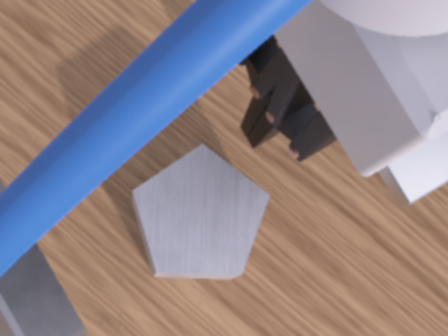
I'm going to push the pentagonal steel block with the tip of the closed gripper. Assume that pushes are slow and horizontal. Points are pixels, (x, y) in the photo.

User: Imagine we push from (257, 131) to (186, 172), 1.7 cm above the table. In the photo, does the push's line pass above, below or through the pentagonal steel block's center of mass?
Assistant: Above it

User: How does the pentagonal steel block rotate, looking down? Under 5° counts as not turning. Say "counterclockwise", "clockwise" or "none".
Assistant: counterclockwise
